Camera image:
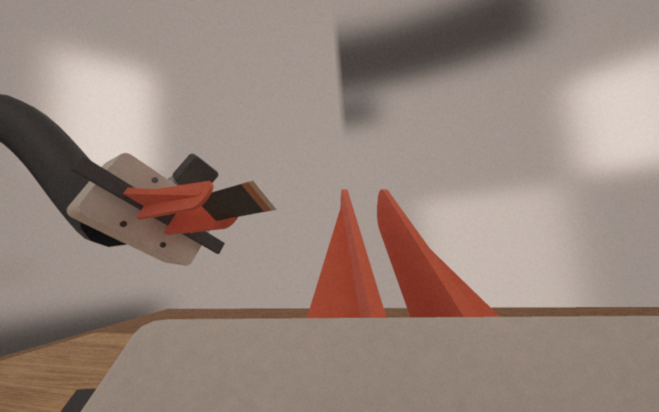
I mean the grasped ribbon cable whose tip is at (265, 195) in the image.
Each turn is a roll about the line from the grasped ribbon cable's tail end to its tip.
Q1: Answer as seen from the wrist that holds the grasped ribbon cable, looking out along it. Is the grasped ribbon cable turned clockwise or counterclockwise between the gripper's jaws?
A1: counterclockwise
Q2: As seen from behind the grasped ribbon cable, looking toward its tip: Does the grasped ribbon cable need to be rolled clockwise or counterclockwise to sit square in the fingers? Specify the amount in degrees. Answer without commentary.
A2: clockwise, 12°
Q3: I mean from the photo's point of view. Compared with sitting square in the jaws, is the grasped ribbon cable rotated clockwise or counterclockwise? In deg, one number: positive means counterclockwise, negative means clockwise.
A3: -12
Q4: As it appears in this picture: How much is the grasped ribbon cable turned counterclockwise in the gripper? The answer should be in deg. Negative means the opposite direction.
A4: -12
